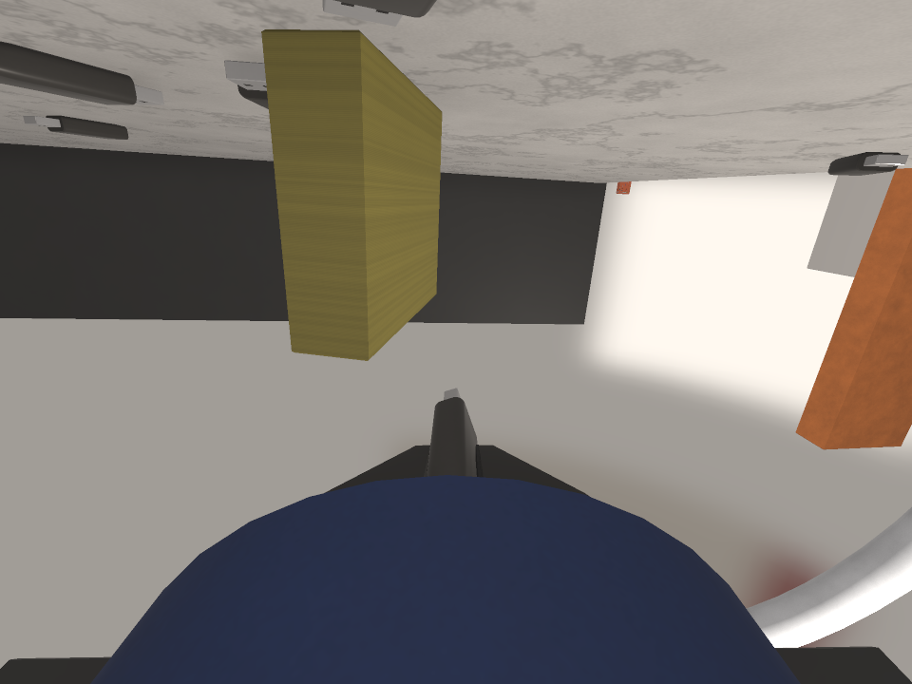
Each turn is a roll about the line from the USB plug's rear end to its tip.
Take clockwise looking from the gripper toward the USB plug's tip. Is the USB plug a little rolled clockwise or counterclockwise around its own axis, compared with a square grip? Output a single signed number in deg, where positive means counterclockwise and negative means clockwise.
18
